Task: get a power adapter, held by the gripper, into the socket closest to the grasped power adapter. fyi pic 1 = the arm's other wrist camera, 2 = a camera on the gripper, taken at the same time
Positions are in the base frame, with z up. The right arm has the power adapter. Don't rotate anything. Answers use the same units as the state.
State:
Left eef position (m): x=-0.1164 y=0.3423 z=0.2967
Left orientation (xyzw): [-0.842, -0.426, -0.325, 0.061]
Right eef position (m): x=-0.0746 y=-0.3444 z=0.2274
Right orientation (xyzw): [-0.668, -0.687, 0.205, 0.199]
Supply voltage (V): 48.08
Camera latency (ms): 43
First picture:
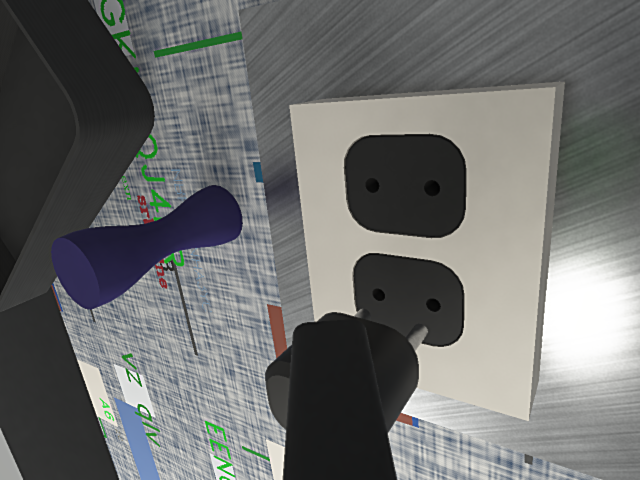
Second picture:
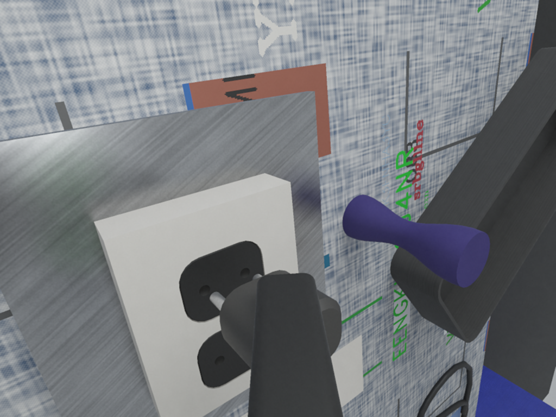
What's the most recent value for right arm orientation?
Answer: [-0.668, -0.687, 0.205, 0.199]

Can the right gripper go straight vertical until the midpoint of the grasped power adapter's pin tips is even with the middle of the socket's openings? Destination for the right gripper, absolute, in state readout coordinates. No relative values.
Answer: x=-0.0746 y=-0.3444 z=0.2171

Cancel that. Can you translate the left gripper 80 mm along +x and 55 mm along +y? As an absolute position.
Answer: x=-0.0364 y=0.3973 z=0.2967
